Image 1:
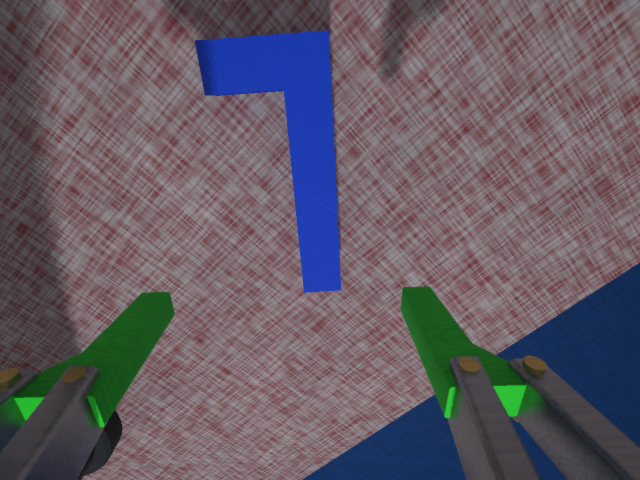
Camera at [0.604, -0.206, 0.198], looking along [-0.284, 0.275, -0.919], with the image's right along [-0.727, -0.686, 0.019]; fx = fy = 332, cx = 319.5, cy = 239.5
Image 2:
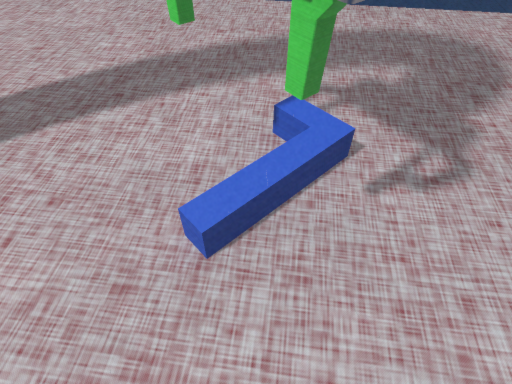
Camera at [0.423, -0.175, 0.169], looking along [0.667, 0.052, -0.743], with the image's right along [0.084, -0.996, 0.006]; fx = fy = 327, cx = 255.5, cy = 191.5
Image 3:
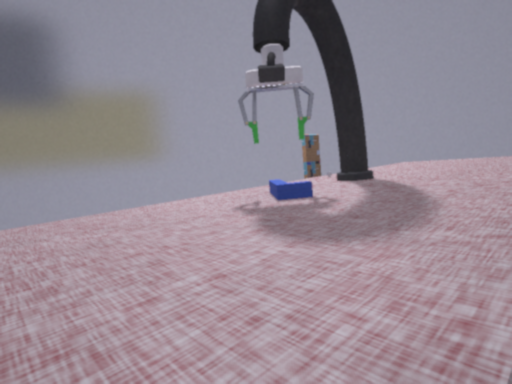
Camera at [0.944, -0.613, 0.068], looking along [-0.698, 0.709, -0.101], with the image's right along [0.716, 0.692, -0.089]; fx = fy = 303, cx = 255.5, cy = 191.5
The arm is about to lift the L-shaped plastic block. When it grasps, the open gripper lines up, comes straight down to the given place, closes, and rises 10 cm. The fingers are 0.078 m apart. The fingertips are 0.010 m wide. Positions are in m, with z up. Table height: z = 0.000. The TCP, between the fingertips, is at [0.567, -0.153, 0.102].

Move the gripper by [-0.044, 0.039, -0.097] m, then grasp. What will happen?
The fingers miss it, and close on air.

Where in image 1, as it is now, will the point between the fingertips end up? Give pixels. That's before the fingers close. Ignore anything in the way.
[308, 293]

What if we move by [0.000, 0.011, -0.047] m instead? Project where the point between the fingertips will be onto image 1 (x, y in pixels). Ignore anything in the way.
[279, 260]

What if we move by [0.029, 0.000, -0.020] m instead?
[231, 226]

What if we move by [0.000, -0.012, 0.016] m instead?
[311, 305]

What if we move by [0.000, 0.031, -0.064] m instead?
[257, 271]
